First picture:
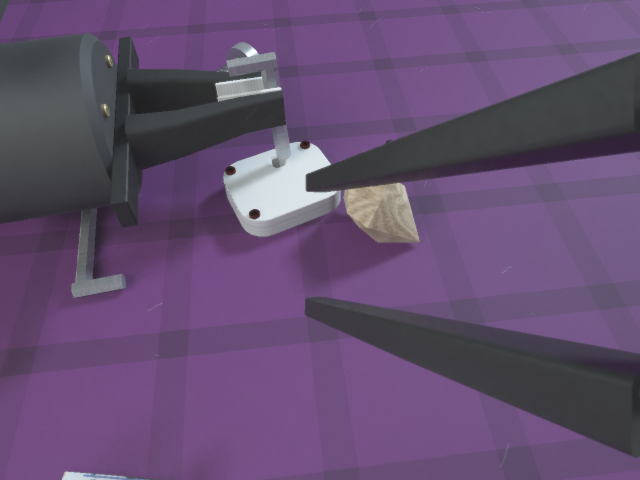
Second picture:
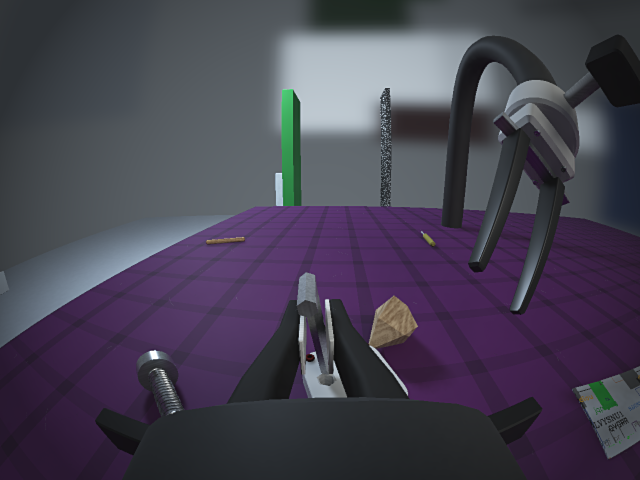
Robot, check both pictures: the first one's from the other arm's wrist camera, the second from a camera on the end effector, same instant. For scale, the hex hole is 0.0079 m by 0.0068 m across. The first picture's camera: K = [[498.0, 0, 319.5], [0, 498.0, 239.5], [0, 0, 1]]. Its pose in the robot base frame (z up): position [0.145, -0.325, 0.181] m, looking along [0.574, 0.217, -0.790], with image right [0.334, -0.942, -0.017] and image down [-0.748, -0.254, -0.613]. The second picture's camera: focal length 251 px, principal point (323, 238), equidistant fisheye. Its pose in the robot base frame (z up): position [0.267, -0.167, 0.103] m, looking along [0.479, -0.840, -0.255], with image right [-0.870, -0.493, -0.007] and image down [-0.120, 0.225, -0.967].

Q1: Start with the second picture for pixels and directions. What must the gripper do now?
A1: Swing the gripped hex key's top 9 degrees right and 3 degrees away from the camera, pivoting on its tip. Twist it 14 degrees counterclockwise, as seen from its top. Shift the gripped hex key 3 mm towards the camera. Then push it straight in.
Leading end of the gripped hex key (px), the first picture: (284, 156)
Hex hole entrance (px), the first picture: (277, 161)
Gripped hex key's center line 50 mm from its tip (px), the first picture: (266, 57)
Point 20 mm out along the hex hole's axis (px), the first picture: (274, 129)
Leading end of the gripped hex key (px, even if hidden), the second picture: (327, 370)
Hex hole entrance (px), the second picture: (326, 379)
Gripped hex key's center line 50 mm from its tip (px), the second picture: (306, 280)
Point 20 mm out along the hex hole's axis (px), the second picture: (326, 348)
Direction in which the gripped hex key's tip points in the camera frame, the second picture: [0.16, 0.94, 0.30]
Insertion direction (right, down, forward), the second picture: [0.01, 0.97, 0.25]
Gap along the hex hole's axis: 3 mm
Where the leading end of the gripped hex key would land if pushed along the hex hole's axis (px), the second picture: (327, 374)
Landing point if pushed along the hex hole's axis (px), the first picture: (284, 161)
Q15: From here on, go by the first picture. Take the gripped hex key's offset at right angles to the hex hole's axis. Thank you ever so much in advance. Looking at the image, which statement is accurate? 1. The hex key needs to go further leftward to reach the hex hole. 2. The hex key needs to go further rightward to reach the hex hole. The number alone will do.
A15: 1
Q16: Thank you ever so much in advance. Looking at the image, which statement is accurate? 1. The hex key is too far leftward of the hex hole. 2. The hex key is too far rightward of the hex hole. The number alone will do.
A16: 2
